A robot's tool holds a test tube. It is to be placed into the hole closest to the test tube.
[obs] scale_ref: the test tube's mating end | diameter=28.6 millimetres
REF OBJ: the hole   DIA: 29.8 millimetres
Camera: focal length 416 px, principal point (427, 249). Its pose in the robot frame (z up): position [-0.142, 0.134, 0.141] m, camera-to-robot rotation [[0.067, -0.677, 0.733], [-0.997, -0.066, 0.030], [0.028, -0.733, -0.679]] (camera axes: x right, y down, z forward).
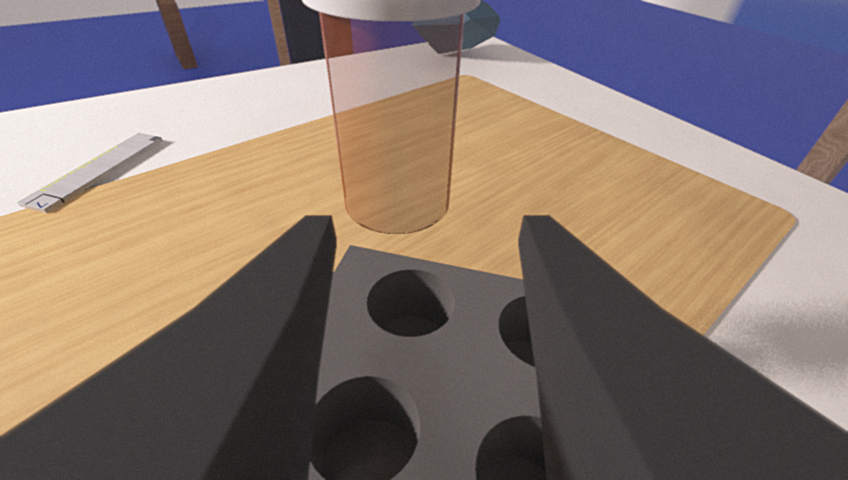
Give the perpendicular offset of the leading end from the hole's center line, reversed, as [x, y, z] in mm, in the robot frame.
[-1.1, -3.8, 0.0]
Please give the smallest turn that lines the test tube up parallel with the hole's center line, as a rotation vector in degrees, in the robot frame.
[0, 0, 0]
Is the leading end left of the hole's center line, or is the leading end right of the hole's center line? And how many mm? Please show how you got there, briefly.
Leading end at (397, 203), hole at (410, 300)
Gap along the axis ≈ 39.8 mm
Pushed straight in, it lands at (399, 297)
Its miss has a component of 10.7 px left
Scale that way ≈ 2.94 px/mm
Offset = 10.7 / 2.94 = 3.6 mm
=> 3.6 mm left
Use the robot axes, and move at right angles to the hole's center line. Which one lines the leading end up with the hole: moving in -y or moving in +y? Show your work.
Move right ≈ 3.6 mm, along [0.12, -0.99, 0.00]
Move away from the camera ≈ -1.6 mm, along [0.99, 0.12, 0.00]
y: 3.6 × -0.99 + -1.6 × 0.12 = -3.8 mm
=> -y
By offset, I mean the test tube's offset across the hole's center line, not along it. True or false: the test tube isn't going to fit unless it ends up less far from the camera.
True
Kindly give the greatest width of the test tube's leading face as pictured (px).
93
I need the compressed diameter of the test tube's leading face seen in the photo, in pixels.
56
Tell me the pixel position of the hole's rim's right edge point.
(454, 299)
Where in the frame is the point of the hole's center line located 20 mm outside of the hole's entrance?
(410, 258)
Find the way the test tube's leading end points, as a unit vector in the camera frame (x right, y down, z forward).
[-0.03, 0.73, 0.68]
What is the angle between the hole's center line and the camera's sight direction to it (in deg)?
40
